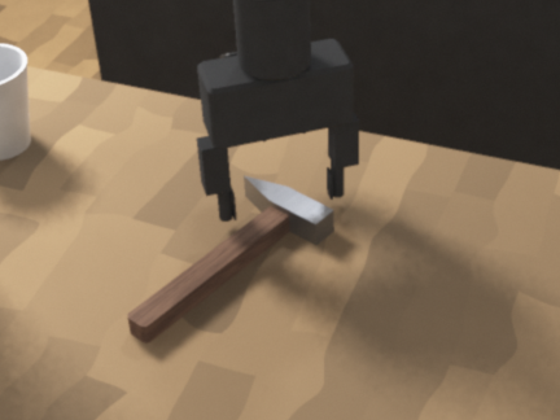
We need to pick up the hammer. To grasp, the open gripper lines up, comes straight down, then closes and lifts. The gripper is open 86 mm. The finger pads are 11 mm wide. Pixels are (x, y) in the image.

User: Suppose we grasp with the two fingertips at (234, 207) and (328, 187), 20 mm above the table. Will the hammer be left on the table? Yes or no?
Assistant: No
